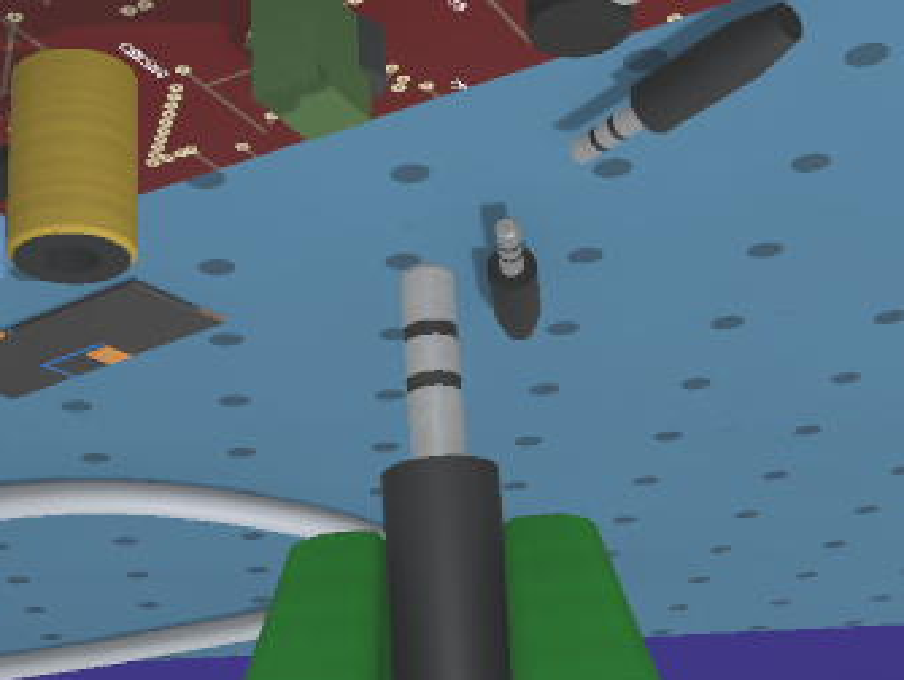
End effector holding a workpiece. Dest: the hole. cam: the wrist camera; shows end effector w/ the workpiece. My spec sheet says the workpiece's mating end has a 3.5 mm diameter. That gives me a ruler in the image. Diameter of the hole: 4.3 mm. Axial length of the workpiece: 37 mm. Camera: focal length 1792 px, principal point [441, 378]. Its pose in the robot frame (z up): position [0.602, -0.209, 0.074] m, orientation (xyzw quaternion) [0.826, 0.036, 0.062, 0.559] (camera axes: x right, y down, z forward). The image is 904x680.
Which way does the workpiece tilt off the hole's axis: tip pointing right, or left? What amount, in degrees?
0 degrees
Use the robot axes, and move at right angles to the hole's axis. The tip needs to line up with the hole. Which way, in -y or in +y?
-y
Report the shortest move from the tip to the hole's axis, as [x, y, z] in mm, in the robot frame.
[-24.0, -14.4, 0.0]
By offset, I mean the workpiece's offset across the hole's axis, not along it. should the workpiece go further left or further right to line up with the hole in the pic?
further left
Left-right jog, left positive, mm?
24.5 mm
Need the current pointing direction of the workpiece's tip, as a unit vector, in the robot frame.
[-0.01, 0.03, -1.00]
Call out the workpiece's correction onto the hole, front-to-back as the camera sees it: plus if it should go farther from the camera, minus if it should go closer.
+13.6 mm
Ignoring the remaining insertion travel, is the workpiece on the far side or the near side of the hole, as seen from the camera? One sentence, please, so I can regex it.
It is on the near side.
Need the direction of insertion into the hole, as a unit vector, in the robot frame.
[0.00, 0.00, -1.00]
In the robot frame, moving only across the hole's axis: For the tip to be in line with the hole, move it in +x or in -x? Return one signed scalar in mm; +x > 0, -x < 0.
-24.0
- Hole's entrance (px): [72, 259]
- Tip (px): [426, 270]
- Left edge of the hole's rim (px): [42, 259]
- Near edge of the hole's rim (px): [69, 246]
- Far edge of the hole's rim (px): [74, 271]
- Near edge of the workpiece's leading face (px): [428, 262]
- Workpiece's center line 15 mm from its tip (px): [441, 488]
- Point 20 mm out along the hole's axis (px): [68, 520]
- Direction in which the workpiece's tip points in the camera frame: [-0.06, -0.94, 0.33]
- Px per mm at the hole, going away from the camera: 6.1
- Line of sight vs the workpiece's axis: 67 degrees
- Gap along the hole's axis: 7.7 mm
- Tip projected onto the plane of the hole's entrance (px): [419, 166]
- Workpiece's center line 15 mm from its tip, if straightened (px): [440, 485]
